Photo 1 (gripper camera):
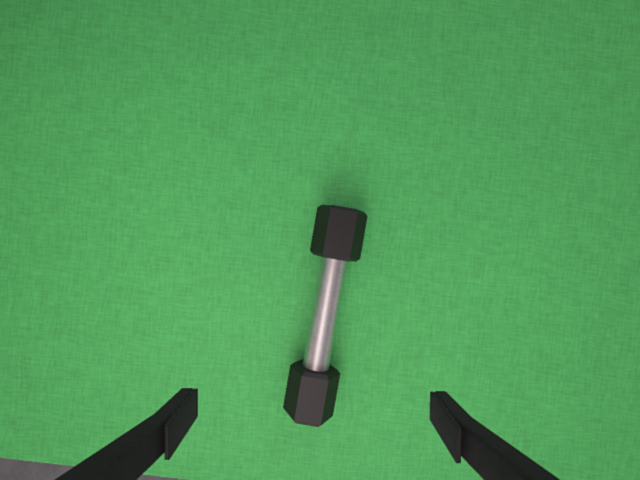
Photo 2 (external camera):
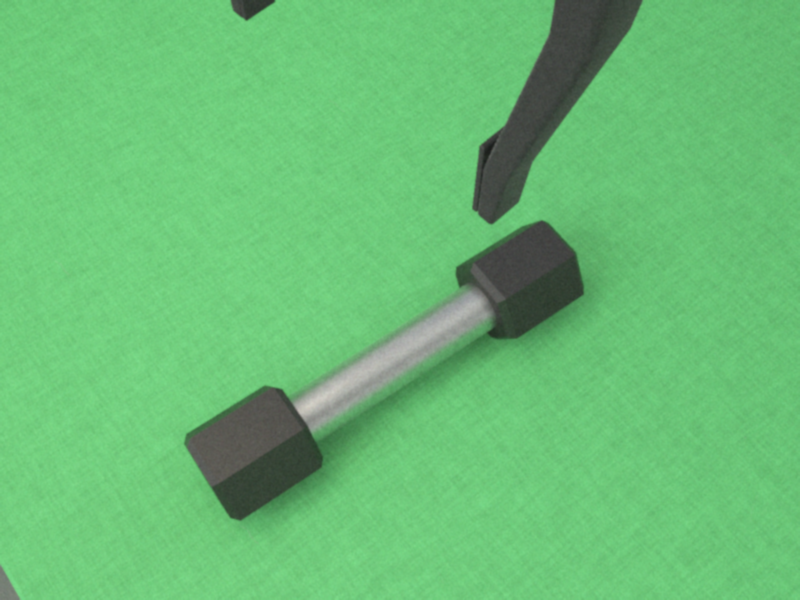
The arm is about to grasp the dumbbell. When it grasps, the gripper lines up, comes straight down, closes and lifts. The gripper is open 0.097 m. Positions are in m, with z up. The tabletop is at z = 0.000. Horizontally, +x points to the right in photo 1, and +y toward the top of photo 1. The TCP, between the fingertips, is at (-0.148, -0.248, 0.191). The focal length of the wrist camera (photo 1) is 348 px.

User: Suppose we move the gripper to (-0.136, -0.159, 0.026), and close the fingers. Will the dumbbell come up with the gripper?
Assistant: No.

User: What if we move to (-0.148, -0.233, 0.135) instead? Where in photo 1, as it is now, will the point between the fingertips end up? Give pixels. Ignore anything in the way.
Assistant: (314, 330)

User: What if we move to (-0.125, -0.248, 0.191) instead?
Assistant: (367, 403)
